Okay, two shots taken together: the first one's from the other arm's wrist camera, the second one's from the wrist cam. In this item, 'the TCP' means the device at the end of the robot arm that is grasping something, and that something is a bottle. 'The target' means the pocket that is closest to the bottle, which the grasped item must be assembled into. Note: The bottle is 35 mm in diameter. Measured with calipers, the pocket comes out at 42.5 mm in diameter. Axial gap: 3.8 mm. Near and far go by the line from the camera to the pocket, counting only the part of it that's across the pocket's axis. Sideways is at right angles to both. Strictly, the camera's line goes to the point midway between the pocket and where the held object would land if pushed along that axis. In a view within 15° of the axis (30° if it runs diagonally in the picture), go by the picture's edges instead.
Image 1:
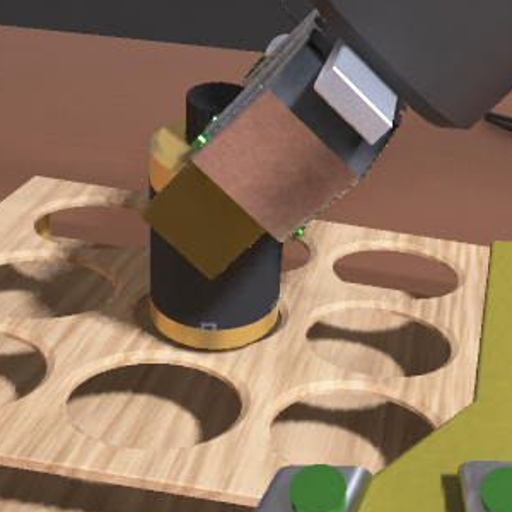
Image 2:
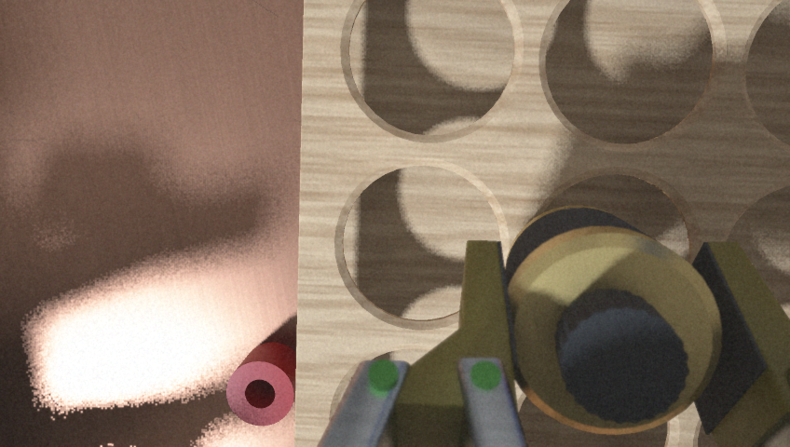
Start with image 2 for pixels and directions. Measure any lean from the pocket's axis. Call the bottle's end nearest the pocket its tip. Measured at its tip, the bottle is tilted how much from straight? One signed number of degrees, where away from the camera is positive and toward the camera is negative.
+8°

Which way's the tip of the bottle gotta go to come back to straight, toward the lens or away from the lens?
Toward

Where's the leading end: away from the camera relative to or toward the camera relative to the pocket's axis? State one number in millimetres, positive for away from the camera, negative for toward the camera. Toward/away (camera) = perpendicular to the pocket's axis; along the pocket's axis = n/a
-7.3

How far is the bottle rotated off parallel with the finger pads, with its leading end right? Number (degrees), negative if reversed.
10

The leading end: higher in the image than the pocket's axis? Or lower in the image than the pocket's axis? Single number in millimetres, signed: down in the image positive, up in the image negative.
8.8

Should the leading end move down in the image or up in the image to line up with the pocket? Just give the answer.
up

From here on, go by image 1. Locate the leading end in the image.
[214, 315]

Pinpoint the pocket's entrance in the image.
[208, 308]

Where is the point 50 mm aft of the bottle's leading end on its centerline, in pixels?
[220, 158]

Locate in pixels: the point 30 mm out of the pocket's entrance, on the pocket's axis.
[215, 213]

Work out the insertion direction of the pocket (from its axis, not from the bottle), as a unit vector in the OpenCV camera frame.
[-0.13, 0.92, 0.37]

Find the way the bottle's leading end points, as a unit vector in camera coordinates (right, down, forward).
[-0.12, 0.85, 0.52]

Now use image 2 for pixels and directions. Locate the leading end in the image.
[573, 271]

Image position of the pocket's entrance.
[612, 255]

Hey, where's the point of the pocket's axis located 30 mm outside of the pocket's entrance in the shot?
[661, 280]

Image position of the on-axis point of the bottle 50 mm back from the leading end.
[604, 330]

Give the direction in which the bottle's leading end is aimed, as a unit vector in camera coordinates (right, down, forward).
[0.20, -0.14, 0.97]

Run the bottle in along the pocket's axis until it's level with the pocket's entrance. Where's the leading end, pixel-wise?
[569, 268]

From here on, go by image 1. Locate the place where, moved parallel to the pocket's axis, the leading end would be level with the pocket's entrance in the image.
[213, 327]
